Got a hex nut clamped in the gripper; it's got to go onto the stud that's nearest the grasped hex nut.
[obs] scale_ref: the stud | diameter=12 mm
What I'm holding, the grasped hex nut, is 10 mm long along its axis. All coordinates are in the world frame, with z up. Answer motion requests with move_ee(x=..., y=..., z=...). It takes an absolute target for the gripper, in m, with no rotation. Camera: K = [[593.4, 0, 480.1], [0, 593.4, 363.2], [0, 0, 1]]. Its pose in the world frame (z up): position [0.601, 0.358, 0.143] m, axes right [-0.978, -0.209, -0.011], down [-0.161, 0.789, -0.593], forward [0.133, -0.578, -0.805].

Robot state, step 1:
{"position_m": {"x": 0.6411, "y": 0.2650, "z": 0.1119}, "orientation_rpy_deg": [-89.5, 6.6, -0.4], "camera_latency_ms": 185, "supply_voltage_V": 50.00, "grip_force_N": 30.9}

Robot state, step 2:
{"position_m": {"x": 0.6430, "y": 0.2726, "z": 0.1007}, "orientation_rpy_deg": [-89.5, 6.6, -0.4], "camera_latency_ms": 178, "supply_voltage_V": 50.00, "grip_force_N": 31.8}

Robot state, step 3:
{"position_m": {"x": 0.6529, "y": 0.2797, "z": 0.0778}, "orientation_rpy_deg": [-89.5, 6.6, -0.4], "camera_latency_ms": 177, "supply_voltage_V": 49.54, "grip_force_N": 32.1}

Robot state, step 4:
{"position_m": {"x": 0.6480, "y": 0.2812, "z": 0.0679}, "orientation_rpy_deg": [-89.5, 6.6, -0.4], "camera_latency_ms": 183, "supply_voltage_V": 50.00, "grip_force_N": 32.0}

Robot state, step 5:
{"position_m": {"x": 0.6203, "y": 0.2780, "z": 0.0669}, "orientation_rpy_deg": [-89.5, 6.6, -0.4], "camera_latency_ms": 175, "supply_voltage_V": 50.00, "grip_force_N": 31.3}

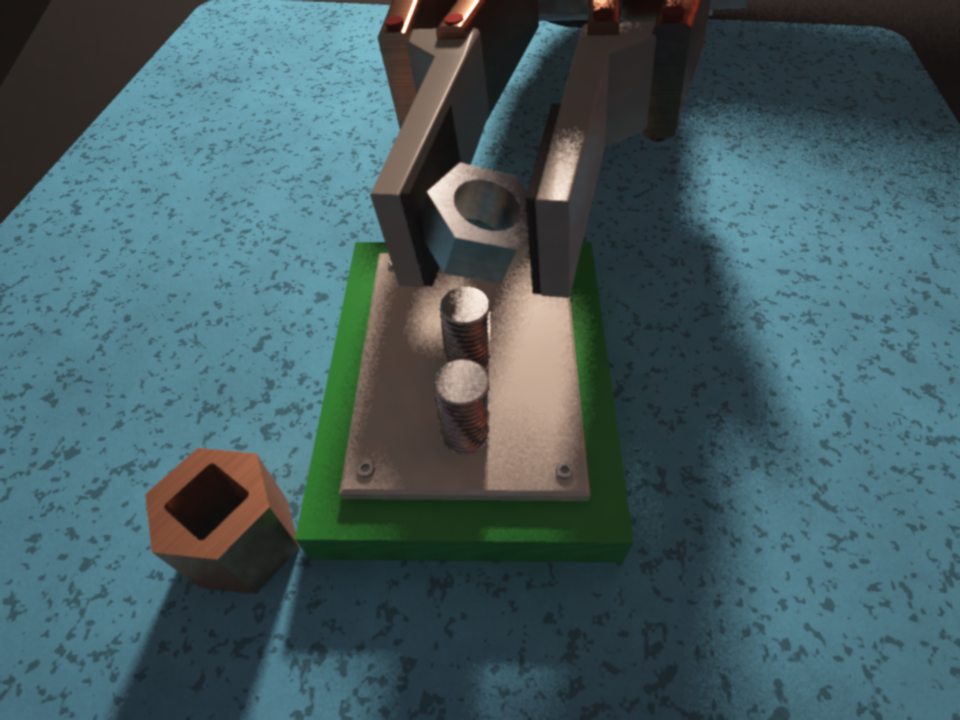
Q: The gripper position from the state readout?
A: {"x": 0.6203, "y": 0.2780, "z": 0.0669}

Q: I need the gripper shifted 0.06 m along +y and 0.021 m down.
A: move_ee(x=0.6203, y=0.3380, z=0.0459)

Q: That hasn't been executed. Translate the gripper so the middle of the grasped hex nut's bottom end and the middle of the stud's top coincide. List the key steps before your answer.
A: Now at {"x": 0.6203, "y": 0.2780, "z": 0.0669}
Move by {"x": 0.0034, "y": -0.0034, "z": -0.0224}
x: 0.6203 + 0.0034 = 0.6237
y: 0.2780 - 0.0034 = 0.2746
z: 0.0669 - 0.0224 = 0.0445
Answer: move_ee(x=0.6237, y=0.2746, z=0.0445)

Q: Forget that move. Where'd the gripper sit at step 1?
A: {"x": 0.6411, "y": 0.2650, "z": 0.1119}
